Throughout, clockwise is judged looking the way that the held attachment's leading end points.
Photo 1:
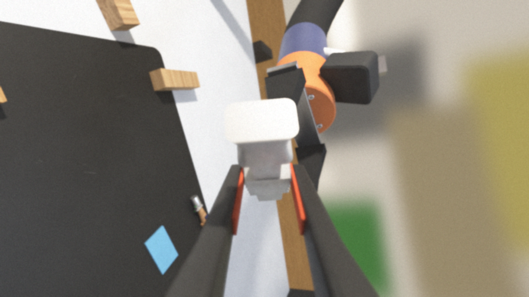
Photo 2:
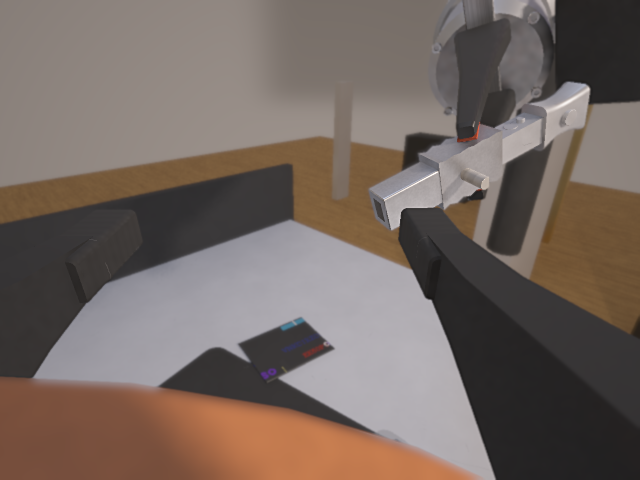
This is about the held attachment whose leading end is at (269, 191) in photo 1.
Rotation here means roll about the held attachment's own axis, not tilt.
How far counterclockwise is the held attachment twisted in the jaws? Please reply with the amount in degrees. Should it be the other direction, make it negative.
+4
